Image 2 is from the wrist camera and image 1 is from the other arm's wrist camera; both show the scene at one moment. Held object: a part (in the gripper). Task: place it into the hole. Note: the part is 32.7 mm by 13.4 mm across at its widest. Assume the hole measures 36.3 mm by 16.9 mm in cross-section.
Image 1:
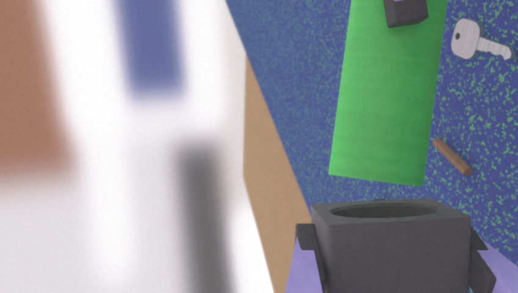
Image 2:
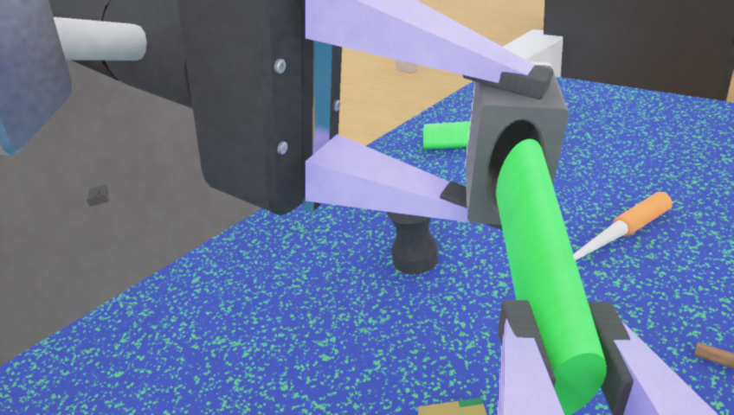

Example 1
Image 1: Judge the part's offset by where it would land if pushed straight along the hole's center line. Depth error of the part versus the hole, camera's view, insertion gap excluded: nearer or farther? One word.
nearer
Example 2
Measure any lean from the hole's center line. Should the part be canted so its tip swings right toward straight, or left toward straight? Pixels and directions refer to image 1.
Right
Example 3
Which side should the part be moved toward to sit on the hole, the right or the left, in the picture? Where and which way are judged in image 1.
right
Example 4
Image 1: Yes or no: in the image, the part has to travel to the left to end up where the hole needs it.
No
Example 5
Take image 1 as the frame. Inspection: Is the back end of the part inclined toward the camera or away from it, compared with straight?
The back end is inclined 9° away from the camera.
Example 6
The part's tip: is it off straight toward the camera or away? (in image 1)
Toward, by 9°.
